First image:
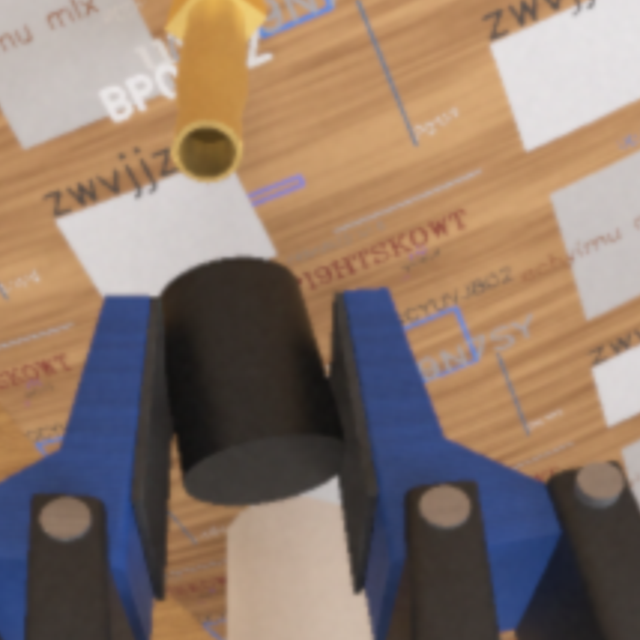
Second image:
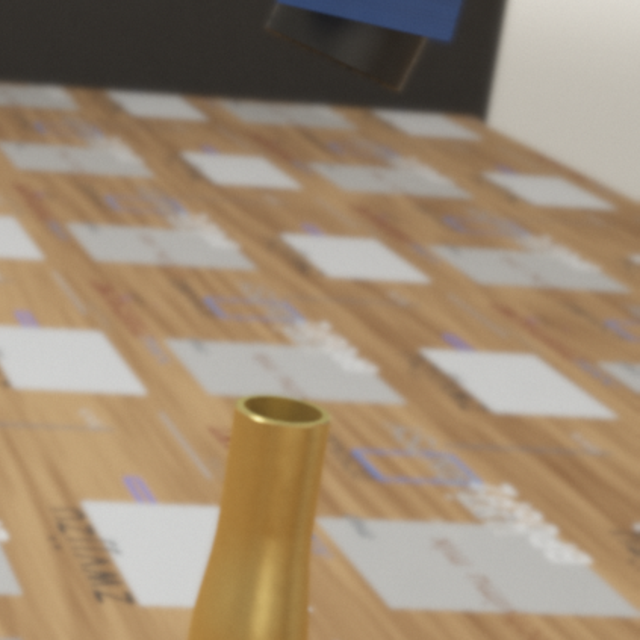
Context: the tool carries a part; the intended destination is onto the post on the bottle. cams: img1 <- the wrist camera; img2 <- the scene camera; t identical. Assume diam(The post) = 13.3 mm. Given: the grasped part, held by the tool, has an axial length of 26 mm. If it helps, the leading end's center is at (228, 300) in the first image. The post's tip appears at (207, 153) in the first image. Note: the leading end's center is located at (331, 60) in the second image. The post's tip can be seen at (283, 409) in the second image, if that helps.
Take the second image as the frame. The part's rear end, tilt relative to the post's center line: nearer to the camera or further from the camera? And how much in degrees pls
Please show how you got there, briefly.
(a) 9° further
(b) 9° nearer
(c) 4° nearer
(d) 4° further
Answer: If it were straight, the part would be seen about 82° from end-on
It's seen about 91° from end-on
Its rear end leans 91 - 82 = 9° further from the camera, so its leading end points nearer to the camera
Answer: a

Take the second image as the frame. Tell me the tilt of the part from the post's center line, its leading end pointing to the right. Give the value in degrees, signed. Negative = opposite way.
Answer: -18

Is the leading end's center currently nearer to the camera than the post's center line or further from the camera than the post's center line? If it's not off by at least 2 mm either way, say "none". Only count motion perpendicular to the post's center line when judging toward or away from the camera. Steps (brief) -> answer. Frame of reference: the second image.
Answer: The second image: leading end at (331, 60), post at (283, 409)
The first image: leading end at (228, 300), post at (207, 153)
Let g be the gap along the axis, d the offset away from the second image's camera, and s the offset to the right in the second image
s ≈ -0.7 mm
In the second image it looks 47.2 mm out along the axis: 0.95 g + 0.3 d = 47.2
In the first image it looks 4.0 mm across the axis (right is positive): 0.99 d + 0.13 s = 4.0
Solving: g = 48.4 mm, d = 4.1 mm
Answer: further
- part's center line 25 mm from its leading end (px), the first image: (265, 463)
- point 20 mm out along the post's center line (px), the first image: (203, 205)
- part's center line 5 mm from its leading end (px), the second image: (348, 26)
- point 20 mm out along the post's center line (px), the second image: (304, 270)
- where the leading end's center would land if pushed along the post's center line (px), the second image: (279, 399)
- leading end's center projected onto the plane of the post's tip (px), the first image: (228, 148)

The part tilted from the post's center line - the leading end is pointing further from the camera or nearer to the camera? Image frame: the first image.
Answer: nearer

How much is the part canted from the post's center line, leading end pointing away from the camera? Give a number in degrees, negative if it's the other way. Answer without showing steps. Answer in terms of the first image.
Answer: -17
